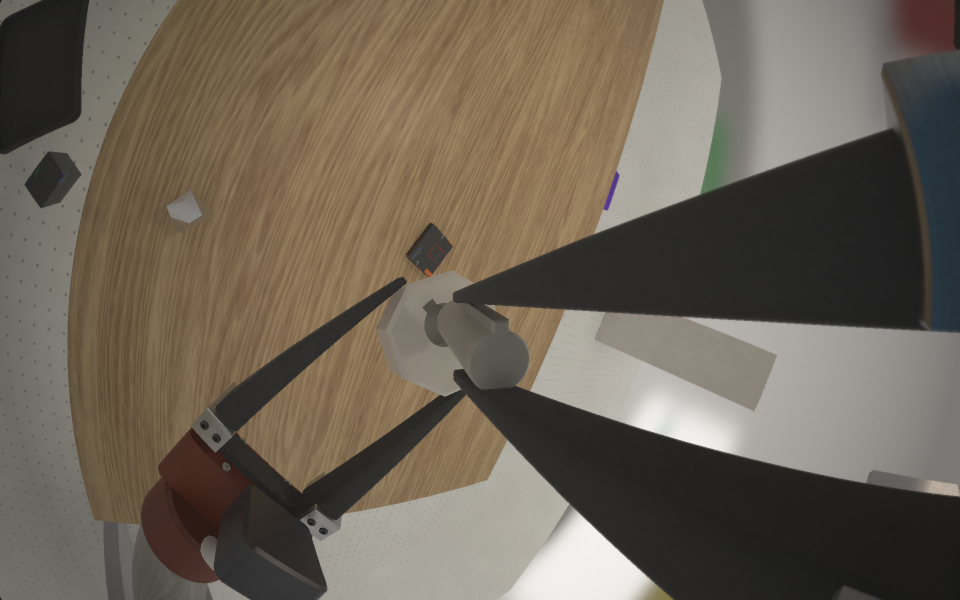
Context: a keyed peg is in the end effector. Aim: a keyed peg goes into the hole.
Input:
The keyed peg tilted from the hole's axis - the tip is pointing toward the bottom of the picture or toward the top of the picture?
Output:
Up
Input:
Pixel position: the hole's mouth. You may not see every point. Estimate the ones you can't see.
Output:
(445, 325)
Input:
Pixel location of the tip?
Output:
(458, 320)
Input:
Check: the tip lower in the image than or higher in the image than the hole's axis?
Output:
Higher
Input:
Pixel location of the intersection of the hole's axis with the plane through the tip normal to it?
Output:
(453, 325)
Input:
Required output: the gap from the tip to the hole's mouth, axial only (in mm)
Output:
8
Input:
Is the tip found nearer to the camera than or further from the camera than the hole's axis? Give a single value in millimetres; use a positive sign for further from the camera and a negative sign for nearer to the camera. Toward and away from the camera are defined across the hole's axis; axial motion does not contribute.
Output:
2
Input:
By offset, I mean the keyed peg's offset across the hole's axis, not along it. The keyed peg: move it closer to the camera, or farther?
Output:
Closer
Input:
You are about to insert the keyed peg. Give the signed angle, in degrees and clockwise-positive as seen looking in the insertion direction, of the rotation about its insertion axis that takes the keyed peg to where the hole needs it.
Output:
-37.1°
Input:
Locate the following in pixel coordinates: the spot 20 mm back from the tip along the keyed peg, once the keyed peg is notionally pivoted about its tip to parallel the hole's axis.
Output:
(483, 321)
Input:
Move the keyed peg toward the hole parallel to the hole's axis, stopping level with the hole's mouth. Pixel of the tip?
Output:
(449, 320)
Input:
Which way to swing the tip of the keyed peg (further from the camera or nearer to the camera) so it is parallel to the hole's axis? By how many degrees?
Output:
10.9° nearer
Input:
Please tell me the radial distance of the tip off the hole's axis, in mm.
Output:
2
